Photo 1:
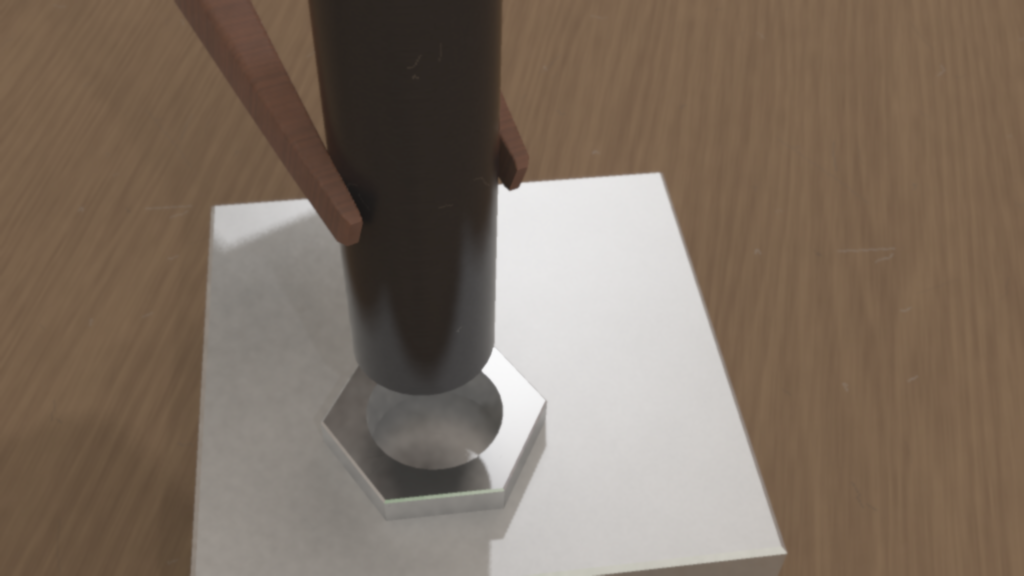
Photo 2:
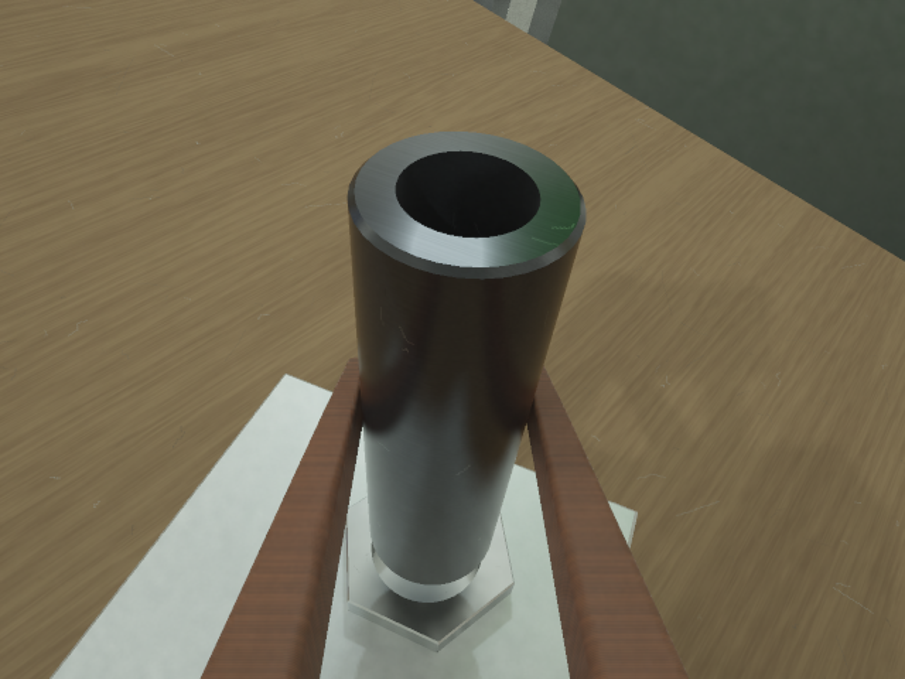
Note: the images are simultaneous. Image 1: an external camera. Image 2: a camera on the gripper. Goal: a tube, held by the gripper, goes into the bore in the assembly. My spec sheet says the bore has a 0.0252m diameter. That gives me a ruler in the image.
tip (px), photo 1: (423, 337)
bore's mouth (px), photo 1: (435, 410)
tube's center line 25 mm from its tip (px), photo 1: (418, 237)
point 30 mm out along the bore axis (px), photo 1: (430, 304)
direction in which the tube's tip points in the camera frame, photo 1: [-0.03, 0.66, 0.75]
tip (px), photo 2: (431, 522)
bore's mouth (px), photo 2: (427, 544)
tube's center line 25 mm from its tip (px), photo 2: (438, 458)
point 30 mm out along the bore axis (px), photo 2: (434, 480)
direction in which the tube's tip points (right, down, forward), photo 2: [-0.06, 0.66, 0.75]
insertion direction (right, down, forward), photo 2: [-0.06, 0.66, 0.75]
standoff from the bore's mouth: 1.82 cm
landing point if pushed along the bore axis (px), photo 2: (427, 557)
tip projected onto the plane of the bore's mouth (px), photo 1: (426, 399)

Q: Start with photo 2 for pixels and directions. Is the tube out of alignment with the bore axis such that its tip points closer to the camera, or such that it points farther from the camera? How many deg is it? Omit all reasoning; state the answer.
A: 0 degrees

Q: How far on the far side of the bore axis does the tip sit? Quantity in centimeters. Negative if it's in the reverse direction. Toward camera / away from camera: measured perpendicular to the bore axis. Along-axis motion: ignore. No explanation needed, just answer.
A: -0.30
